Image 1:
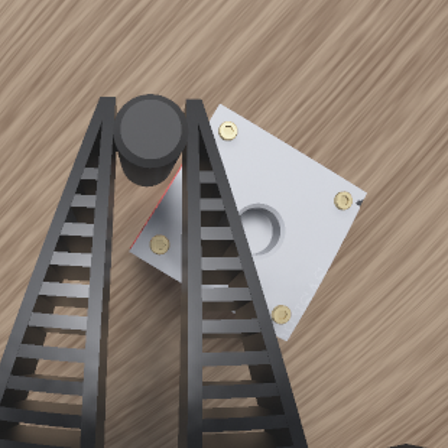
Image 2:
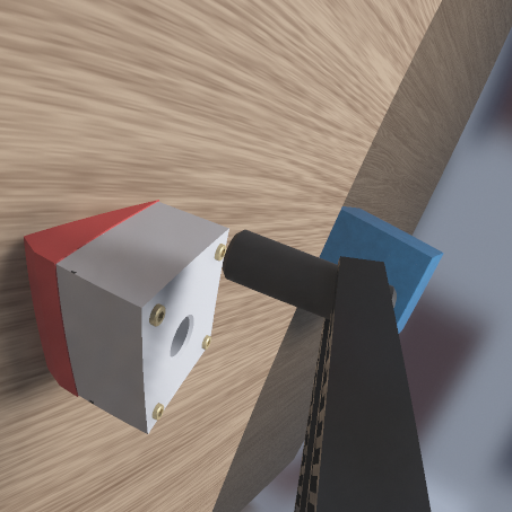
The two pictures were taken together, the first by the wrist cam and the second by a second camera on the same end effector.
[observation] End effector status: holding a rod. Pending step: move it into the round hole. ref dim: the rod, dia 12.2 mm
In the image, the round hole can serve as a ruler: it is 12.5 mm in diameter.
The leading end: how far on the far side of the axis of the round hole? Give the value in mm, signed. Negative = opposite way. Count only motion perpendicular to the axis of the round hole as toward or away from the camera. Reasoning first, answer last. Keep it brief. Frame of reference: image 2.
Image 2: leading end at x=231, y=252, round hole at x=182, y=338
Image 1: leading end at x=146, y=161, round hole at x=258, y=231
Let g be the gap along the axis, d the offset away from image 2's camera, and s the offset downward in image 2
s ≈ -25.0 mm
In image 2 it looks 2.4 mm out along the axis: 0.95 g + 0.31 d + 0.04 s = 2.4
In image 1 it looks -25.8 mm out along the axis: 0.23 g + 0.92 d + 0.33 s = -25.8
Solving: g = 10.7 mm, d = -21.7 mm
Answer: -21.7

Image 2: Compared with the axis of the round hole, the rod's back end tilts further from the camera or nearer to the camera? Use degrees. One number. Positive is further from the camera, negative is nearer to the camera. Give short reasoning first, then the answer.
If it were straight, the rod would be seen about 74° from end-on
It's seen about 74° from end-on
Its back end leans 74 - 74 = 0°
Answer: 0
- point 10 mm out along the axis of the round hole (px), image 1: x=267, y=231
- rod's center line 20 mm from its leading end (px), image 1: x=148, y=147
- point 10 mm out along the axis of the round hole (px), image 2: x=213, y=351
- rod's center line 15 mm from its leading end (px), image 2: x=291, y=276
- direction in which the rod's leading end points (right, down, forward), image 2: [-0.93, -0.36, -0.04]
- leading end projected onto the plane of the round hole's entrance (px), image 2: x=192, y=237
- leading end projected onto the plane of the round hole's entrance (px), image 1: x=146, y=167
